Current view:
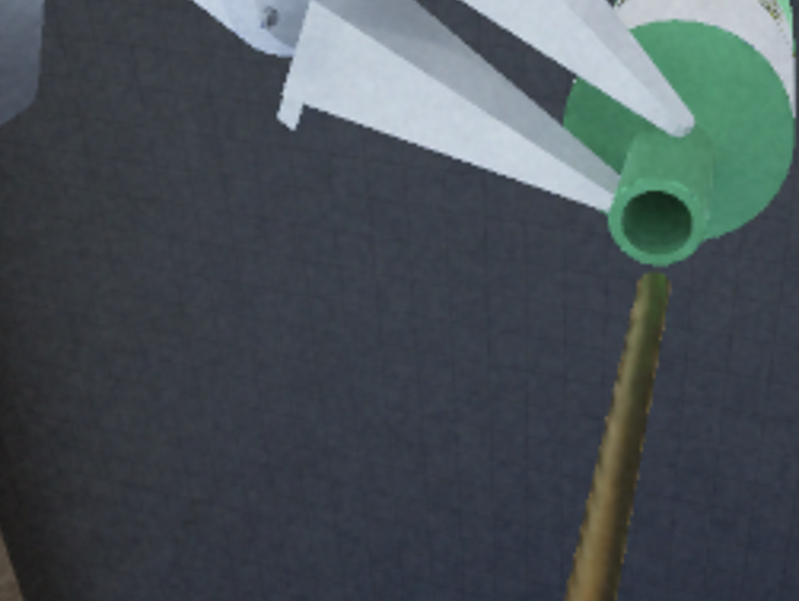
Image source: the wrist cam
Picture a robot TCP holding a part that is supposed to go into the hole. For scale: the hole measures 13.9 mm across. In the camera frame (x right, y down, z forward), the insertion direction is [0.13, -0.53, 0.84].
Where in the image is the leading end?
(654, 285)
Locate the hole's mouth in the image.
(656, 223)
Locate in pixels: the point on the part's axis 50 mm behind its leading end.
(622, 441)
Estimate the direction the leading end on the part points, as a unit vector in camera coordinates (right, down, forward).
[0.11, -0.48, 0.87]
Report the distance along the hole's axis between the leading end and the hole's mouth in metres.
0.0053 m
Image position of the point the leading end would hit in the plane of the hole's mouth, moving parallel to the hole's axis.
(657, 272)
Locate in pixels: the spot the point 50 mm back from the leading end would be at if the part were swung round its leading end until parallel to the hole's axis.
(616, 455)
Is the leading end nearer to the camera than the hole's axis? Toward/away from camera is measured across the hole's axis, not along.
no
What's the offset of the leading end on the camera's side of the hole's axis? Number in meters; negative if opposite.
-0.0105
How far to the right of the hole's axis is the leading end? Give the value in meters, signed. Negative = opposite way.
0.0022
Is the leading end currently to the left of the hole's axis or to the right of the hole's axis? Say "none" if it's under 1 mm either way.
right
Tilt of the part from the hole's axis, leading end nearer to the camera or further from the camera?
further
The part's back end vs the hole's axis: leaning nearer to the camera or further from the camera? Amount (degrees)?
nearer, 3.3 degrees
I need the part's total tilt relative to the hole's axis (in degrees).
3.3 degrees
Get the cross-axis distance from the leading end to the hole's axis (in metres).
0.0108 m
